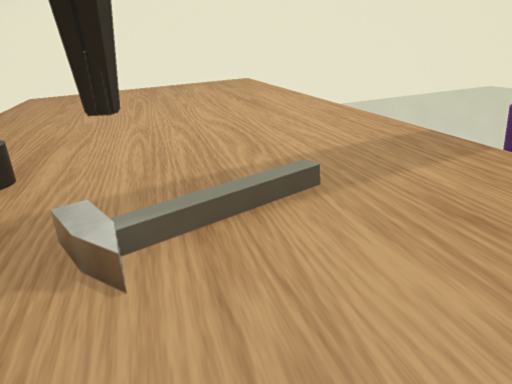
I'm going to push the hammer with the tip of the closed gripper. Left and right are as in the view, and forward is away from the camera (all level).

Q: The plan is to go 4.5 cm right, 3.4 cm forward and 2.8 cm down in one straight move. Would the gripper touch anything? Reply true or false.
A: false
